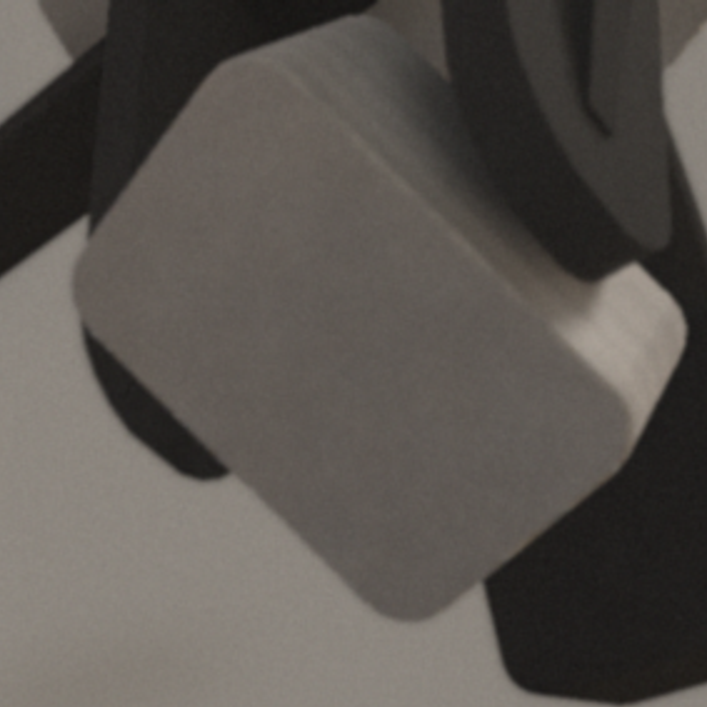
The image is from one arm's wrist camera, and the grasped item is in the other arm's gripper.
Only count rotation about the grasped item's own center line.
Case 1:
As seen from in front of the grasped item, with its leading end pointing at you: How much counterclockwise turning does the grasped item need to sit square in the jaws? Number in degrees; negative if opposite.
-16
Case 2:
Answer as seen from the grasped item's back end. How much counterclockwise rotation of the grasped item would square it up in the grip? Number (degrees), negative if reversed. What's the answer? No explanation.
16
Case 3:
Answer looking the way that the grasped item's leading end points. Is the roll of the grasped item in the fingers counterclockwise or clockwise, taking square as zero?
Clockwise
